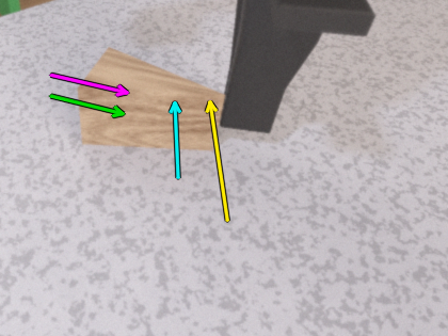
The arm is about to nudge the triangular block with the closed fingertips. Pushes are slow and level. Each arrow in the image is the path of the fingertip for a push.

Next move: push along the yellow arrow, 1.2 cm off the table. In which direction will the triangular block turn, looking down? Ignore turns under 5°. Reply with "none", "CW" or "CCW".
CCW
